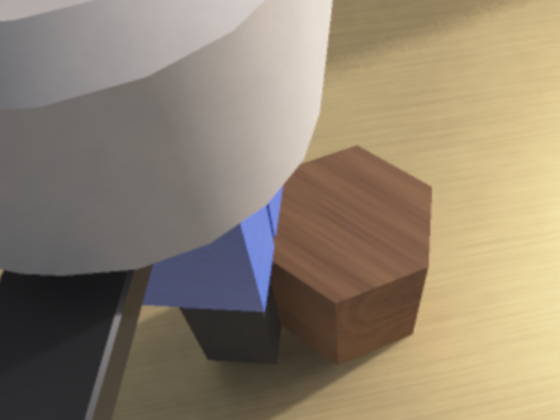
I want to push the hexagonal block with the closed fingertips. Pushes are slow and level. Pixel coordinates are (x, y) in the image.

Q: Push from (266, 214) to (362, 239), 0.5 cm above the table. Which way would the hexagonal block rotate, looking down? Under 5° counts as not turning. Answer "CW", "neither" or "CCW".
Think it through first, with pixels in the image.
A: In the image, it goes mostly right.
The center of mass is at (347, 258). Projected to the push's height, it's at (347, 284).
The push's line passes above the center of mass.
Pushing right, above the center of mass, turns it clockwise.
Answer: CW
